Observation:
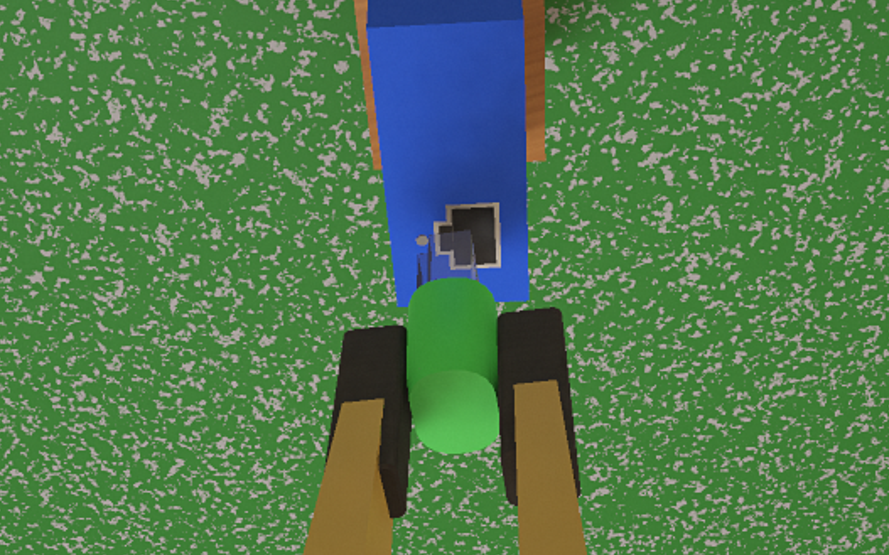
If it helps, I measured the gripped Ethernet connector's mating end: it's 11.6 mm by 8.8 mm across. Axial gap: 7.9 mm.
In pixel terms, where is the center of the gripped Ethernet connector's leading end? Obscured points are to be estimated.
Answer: (454, 261)
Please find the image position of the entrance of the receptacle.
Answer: (474, 236)
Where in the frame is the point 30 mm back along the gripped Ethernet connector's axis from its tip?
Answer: (455, 387)
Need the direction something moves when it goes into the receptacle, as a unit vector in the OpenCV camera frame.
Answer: [-0.02, -0.68, 0.74]
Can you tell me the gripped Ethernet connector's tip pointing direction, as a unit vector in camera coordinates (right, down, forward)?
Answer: [-0.01, -0.62, 0.78]
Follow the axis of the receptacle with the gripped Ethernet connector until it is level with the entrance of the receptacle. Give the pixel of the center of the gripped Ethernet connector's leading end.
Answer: (453, 230)
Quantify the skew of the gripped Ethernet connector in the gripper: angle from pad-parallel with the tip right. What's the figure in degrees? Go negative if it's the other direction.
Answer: -0.2
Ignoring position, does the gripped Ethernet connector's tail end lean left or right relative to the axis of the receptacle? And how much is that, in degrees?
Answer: left, 0.7°
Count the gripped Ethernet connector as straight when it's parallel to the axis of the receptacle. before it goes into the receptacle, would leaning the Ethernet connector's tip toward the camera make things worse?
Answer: no
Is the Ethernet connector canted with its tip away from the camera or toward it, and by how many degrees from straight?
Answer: Tip away from the camera, 4.0°
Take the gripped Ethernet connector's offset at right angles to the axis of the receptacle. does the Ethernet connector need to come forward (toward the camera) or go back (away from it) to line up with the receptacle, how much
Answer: back, 1.5 mm
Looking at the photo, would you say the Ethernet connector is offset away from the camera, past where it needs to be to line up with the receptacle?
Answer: No
